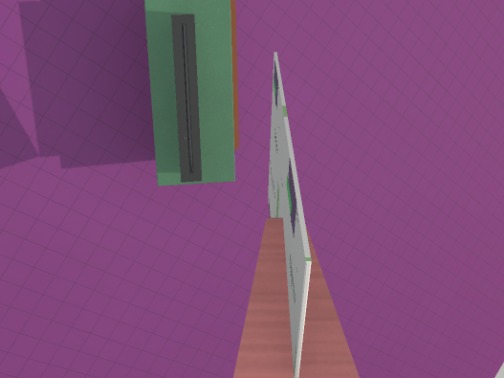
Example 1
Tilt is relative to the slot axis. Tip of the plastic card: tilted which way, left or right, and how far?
7° to the right
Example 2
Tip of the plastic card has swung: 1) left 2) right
2
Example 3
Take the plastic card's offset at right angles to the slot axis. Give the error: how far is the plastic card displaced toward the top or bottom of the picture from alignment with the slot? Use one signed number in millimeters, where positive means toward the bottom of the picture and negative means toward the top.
+5.7 mm
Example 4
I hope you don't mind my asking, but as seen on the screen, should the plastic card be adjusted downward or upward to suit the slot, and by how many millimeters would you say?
Upward, 5.7 mm
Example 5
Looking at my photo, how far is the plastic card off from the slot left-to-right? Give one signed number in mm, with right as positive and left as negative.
+26.5 mm
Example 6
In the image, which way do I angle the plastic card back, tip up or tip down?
Tip down
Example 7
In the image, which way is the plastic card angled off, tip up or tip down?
Tip up
